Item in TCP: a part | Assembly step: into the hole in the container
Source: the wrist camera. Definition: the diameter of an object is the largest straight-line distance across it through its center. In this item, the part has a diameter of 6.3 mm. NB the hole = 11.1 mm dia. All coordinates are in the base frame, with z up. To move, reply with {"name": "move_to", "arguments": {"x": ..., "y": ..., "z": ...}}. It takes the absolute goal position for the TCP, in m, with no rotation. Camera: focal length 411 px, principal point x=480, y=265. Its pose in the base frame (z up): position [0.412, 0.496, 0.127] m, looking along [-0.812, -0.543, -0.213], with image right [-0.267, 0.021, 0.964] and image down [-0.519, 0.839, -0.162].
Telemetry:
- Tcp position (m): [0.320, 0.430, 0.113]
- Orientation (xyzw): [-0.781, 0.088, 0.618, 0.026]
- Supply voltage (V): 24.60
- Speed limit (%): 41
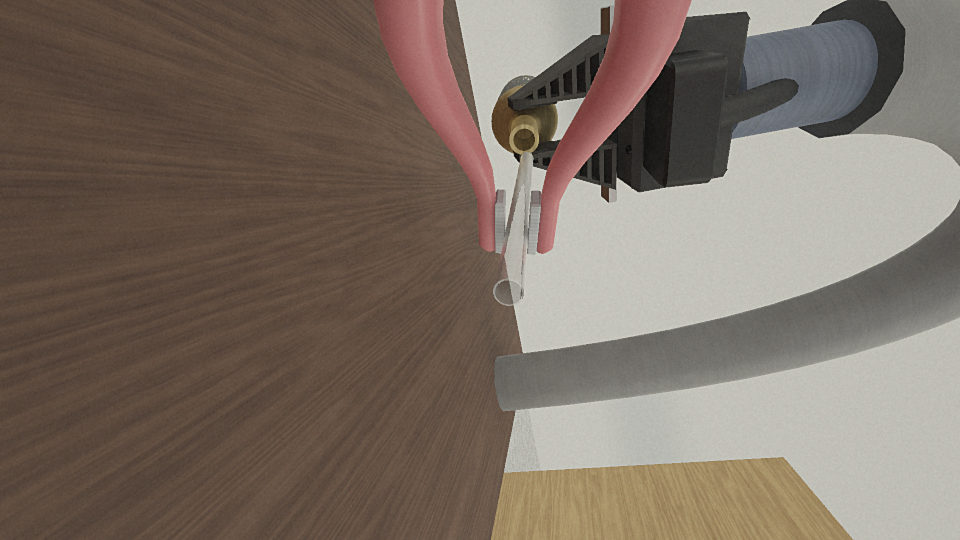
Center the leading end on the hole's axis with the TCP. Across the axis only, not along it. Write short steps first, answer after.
Now at [0.320, 0.430, 0.113]
Move by [0.006, -0.003, 0.000]
x: 0.320 + 0.006 = 0.326
y: 0.430 - 0.003 = 0.427
z: 0.113 + 0.000 = 0.113
Final answer: {"name": "move_to", "arguments": {"x": 0.326, "y": 0.427, "z": 0.113}}
